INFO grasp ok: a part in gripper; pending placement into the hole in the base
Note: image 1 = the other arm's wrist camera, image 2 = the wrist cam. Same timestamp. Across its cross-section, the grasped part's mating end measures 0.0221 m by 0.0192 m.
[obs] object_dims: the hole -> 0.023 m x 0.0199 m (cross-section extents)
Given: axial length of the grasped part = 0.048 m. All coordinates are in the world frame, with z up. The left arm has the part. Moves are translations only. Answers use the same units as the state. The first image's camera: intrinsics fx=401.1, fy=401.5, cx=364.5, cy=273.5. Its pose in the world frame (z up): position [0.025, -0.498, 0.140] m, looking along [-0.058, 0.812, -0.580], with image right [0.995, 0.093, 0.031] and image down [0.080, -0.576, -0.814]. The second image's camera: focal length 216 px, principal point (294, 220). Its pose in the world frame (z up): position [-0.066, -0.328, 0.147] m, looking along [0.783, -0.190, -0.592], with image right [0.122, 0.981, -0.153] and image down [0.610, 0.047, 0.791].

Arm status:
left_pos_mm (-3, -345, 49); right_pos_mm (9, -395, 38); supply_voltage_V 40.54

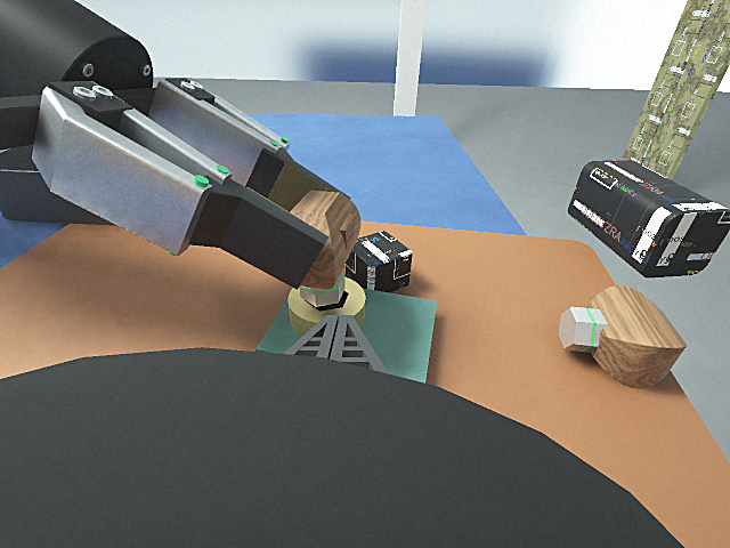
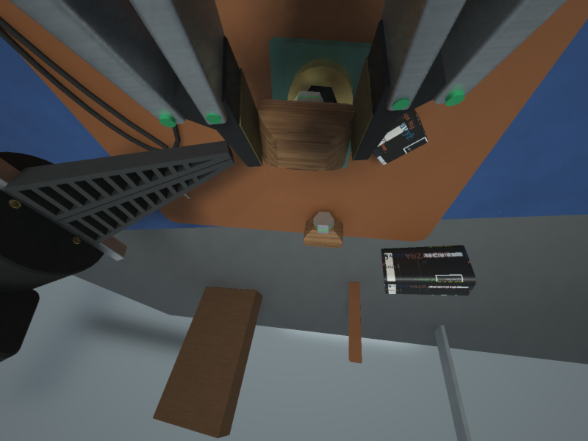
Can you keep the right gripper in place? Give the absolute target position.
(9, -395, 38)

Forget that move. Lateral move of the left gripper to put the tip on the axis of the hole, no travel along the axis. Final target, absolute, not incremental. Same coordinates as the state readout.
(-2, -339, 49)
